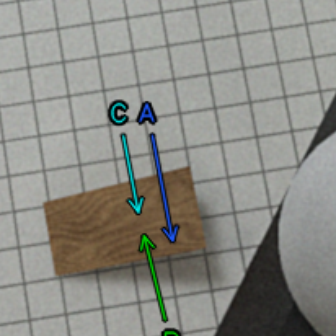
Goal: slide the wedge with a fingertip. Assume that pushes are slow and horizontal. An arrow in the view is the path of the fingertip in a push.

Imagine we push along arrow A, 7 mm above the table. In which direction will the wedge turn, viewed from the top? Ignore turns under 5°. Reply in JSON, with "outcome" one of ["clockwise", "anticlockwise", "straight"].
{"outcome": "clockwise"}
